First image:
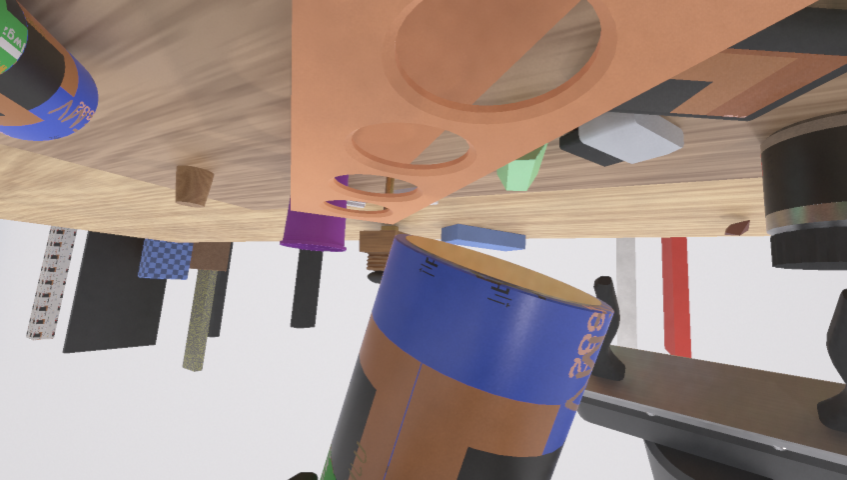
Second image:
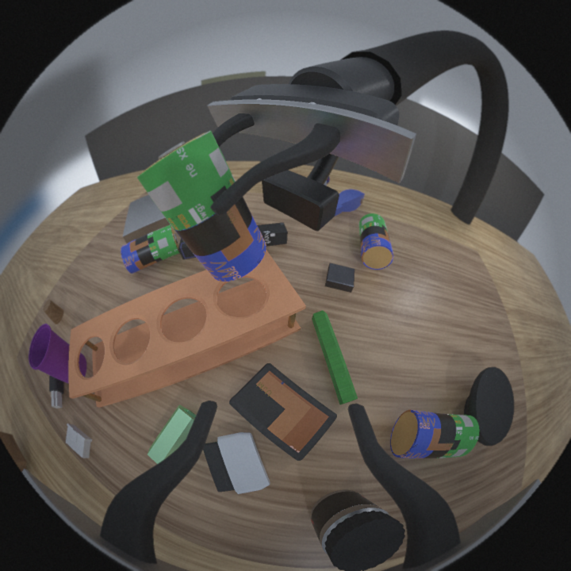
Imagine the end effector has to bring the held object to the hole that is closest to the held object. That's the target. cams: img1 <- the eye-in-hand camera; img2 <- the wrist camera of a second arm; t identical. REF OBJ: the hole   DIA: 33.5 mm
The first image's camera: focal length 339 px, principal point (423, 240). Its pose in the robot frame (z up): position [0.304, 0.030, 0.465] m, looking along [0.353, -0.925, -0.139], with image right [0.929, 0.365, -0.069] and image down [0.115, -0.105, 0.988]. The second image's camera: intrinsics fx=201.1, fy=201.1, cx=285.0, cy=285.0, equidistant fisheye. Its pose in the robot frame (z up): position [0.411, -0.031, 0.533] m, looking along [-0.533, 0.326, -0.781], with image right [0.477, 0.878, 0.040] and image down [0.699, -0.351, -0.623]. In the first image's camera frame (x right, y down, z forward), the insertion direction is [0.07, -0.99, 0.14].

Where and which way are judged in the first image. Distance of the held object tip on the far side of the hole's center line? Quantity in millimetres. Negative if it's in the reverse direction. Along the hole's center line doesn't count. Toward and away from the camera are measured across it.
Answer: -1
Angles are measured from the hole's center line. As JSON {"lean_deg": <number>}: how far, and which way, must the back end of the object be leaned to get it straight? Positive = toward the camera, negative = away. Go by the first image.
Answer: {"lean_deg": 10.5}
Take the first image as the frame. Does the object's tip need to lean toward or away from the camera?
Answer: It needs to lean away from the camera.
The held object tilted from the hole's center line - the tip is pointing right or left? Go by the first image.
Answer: Right
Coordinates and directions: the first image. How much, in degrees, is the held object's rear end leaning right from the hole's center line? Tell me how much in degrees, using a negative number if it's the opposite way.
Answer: -15.9
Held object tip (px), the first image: (498, 265)
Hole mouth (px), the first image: (491, 71)
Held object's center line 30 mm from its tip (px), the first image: (438, 440)
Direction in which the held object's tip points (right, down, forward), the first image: [0.30, -0.95, -0.09]
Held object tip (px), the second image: (237, 256)
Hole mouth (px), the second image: (240, 293)
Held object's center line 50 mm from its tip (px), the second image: (185, 173)
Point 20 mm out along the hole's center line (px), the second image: (236, 272)
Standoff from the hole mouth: 33 mm
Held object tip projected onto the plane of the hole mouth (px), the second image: (244, 294)
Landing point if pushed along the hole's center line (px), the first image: (505, 67)
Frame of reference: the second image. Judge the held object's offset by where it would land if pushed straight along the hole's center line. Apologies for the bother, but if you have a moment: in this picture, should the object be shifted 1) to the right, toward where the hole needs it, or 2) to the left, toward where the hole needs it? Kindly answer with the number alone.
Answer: 2
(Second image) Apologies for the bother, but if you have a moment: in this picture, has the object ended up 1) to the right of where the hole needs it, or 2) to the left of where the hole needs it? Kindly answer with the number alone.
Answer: 1
